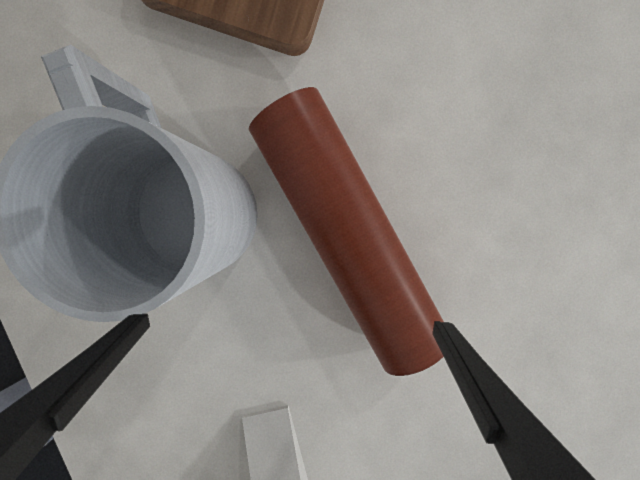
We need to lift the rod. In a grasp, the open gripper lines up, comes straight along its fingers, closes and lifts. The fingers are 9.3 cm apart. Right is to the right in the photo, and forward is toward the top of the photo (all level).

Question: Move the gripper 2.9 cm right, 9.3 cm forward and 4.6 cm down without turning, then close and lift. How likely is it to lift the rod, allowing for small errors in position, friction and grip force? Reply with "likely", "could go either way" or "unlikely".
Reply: unlikely
